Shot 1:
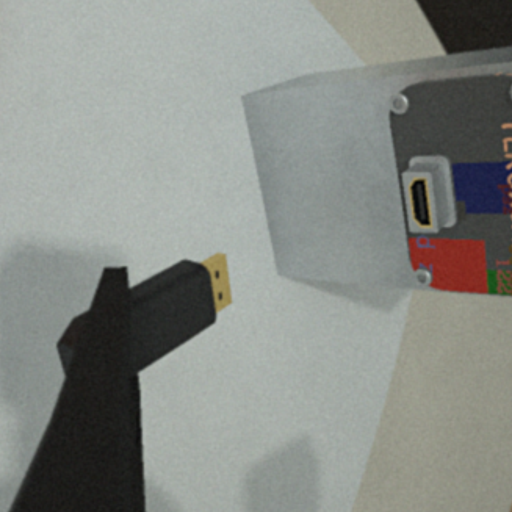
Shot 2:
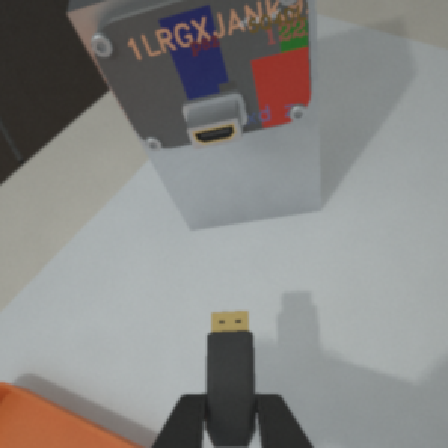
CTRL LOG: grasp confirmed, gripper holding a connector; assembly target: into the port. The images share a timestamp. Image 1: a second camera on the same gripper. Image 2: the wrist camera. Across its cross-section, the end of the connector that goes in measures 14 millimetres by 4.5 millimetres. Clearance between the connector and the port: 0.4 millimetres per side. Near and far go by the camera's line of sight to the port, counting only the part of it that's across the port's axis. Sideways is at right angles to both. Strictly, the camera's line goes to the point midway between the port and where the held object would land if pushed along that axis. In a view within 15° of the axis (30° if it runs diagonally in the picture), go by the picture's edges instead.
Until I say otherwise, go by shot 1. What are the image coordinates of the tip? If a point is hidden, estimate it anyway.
(223, 276)

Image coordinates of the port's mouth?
(420, 202)

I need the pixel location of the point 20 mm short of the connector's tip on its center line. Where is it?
(167, 310)

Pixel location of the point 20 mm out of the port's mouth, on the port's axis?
(391, 226)

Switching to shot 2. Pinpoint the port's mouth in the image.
(215, 134)

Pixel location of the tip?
(230, 313)

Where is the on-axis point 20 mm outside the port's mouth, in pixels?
(214, 176)

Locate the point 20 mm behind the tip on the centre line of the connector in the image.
(230, 364)

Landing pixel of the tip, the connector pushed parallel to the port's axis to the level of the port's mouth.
(229, 185)

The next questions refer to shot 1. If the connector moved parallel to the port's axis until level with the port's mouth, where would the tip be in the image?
(344, 199)

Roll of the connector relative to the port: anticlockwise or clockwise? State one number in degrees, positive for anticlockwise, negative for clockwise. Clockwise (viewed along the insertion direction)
-6

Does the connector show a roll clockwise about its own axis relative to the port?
yes

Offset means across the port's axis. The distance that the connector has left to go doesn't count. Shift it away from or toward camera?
Toward

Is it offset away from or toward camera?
Away

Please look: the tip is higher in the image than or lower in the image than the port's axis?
higher

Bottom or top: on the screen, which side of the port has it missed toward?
top

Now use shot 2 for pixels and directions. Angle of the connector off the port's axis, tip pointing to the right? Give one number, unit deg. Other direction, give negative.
0
